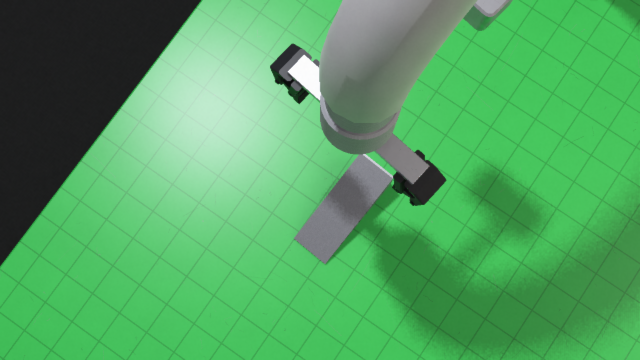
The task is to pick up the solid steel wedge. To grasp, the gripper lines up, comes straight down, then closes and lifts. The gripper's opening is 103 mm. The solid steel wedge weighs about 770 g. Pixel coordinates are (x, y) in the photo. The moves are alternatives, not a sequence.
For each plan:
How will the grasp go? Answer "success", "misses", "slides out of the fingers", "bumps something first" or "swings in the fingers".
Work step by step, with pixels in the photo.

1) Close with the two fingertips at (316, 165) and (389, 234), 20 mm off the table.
Way in: clear.
The fingers overlap it by 11 mm from their tips.
Width at the pads: 43 mm
Once gripped, the pads press on it head-on.
Weight: about 770 g
Center of mass: (352, 197), 2 mm horizontally from the middle of where it's gripped
The pads can hold that.
Answer: success

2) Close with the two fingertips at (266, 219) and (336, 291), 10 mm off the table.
Way in: clear.
Between the pads: nothing. They close 6 mm short of it.
Answer: misses

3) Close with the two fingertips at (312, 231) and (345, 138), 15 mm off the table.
Way in: clear.
The fingers overlap it by 16 mm from their tips.
They meet a corner or a slope.
That's too steep for friction to hold.
Answer: slides out of the fingers

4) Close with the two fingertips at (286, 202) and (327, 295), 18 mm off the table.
Way in: clear.
Between the pads: nothing. They close 8 mm short of it.
Answer: misses

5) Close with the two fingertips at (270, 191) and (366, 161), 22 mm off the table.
Way in: a finger hits the solid steel wedge at (366, 155).
Answer: bumps something first

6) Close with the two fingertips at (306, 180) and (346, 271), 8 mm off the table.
Way in: clear.
The fingers overlap it by 13 mm from their tips.
They meet a corner or a slope.
That's too steep for friction to hold.
Answer: slides out of the fingers

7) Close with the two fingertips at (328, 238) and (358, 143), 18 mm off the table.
Way in: clear.
The fingers overlap it by 21 mm from their tips.
They meet a corner or a slope.
That's too steep for friction to hold.
Answer: slides out of the fingers
